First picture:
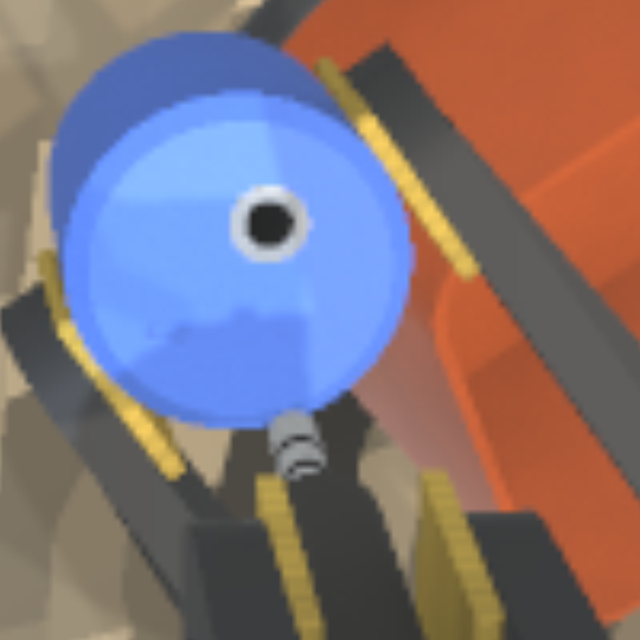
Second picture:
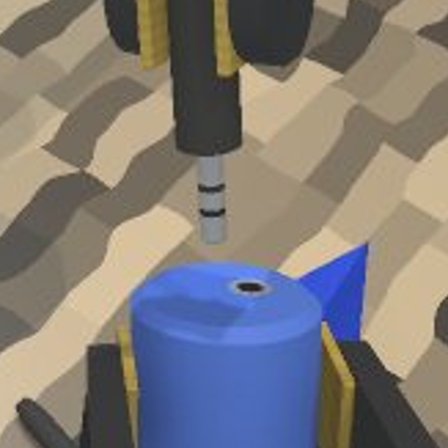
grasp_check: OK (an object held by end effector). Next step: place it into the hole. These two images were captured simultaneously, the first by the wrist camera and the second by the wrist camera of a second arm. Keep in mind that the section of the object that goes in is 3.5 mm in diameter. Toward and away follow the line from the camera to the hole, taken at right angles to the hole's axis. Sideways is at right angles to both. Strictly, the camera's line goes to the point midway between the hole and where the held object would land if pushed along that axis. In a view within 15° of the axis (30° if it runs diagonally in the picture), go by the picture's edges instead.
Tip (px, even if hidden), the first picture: (291,428)
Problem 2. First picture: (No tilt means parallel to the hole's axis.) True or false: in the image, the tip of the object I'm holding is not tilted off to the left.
True
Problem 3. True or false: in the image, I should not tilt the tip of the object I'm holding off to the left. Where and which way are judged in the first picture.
False
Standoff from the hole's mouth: 11.1 mm
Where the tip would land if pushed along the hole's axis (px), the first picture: (270,378)
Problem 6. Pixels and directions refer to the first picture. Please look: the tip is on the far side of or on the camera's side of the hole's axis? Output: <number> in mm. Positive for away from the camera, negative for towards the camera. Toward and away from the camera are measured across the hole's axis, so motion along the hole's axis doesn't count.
11.5
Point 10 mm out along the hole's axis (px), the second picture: (251,222)
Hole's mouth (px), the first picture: (269,224)
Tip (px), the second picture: (214,240)
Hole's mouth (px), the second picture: (249,287)
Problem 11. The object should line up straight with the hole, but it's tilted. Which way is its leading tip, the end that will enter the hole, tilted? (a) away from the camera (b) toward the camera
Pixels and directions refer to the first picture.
b
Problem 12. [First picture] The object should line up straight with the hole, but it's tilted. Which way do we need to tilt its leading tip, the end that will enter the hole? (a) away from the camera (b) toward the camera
a
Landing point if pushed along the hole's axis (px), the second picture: (212,317)
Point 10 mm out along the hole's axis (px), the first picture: (288,261)
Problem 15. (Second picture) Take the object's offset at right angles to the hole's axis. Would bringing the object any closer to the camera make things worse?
Yes
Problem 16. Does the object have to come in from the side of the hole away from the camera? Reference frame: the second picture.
No
